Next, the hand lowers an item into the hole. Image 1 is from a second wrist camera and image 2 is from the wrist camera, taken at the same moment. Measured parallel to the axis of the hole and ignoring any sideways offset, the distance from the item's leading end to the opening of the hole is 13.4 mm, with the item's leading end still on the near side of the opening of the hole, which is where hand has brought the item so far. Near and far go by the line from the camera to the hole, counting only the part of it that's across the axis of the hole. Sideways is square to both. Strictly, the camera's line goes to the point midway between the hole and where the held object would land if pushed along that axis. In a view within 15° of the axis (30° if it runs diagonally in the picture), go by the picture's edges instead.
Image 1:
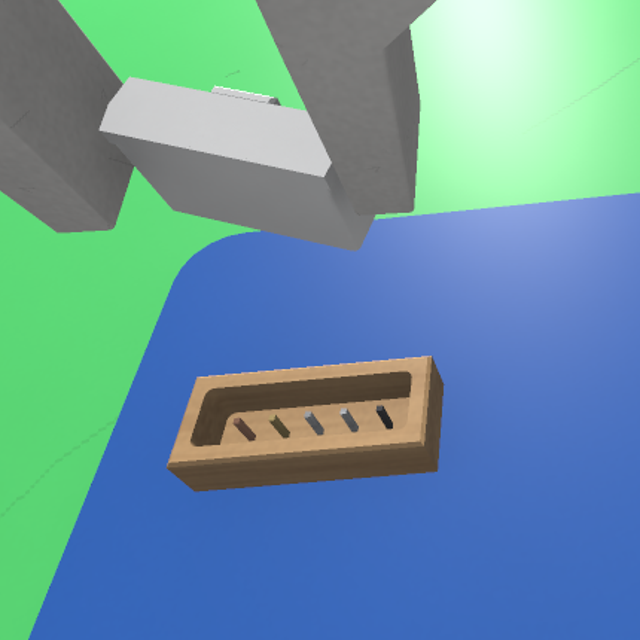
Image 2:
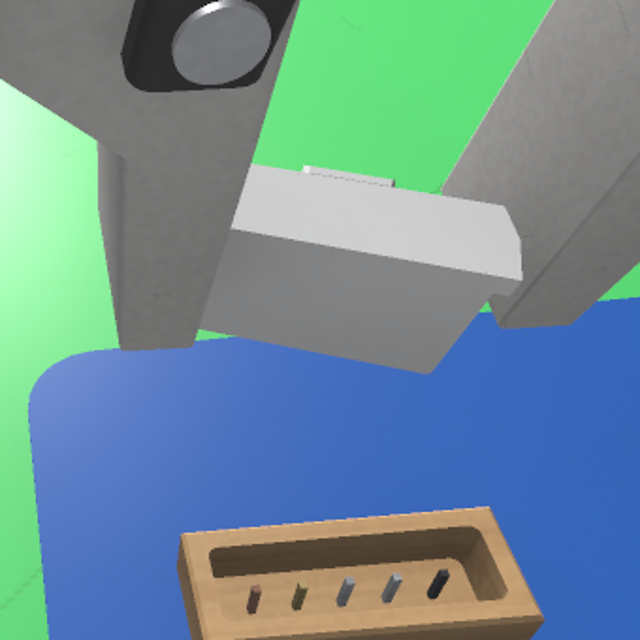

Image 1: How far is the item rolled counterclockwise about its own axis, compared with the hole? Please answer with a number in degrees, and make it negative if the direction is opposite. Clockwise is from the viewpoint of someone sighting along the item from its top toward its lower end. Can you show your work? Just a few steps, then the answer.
Across its lower end, its midline runs from (262,231) to (288,185)
Matched to the hole, that would run from (271,232) to (280,185)
So it's rolled about 18° clockwise
Answer: -18
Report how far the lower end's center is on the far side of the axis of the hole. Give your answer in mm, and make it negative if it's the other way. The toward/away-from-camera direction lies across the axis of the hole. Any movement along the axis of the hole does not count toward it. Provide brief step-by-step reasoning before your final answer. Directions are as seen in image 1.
Image 1: lower end at (275,208), hole at (302,408)
Image 2: lower end at (296,320), hole at (353,572)
Let g be the gap along the axis, d the offset away from image 1's camera, and s the offset to the right in image 1
s ≈ 9.2 mm
In image 1 it looks 20.7 mm out along the axis: 0.61 g + 0.79 d - 0.07 s = 20.7
In image 2 it looks -12.6 mm across the axis (right is positive): -0.94 d + 0.34 s = -12.6
Solving: g = 13.3 mm, d = 16.7 mm
Answer: 16.7
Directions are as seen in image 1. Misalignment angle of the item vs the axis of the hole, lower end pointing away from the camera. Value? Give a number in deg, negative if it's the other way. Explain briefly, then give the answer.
Lower end at (275,208)
10 mm back along its center line: (241,155)
If it were straight, that would be at (239,143)
The difference has a component of 10.4 px closer to the camera
At about 5.59 px/mm, that's 10.4 / 5.59 = 1.9 mm
Its top leans asin(1.9 / 10) = 11° that way, so its lower end points farther from the camera
Answer: 11
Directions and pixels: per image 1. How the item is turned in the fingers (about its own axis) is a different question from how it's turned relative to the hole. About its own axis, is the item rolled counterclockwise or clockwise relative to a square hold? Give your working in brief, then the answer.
Across its lower end, its midline runs from (262,231) to (288,185)
Square in the fingers, that would run from (271,232) to (280,185)
So it's rolled about 18° clockwise
Answer: Clockwise
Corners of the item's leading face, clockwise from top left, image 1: (199,166), (381,205), (359,253), (170,211)
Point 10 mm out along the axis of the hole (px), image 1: (267,360)
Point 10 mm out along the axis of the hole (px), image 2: (378,512)
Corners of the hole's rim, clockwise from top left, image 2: (206,548), (477,524), (512,598), (224,622)
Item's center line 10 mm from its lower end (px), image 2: (328,252)
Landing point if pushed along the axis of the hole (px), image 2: (276,409)
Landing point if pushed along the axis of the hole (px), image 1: (315,279)
